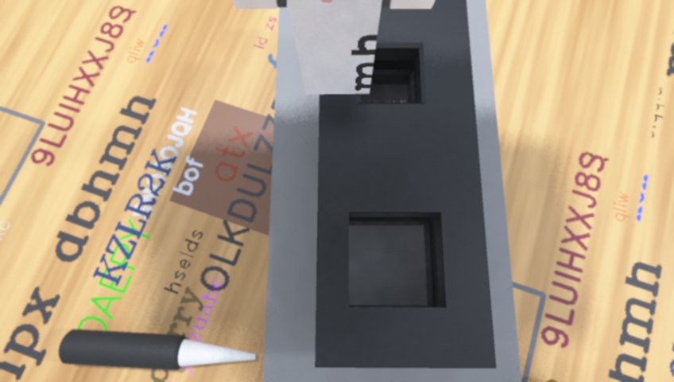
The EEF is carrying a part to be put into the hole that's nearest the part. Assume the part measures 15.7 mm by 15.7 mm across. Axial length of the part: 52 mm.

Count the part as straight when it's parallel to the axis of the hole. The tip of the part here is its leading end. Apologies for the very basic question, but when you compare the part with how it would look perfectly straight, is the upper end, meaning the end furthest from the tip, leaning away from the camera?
No
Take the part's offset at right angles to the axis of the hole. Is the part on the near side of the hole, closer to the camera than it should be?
Yes
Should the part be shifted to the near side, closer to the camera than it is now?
No
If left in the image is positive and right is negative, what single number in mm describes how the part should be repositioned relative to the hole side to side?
-14.5 mm
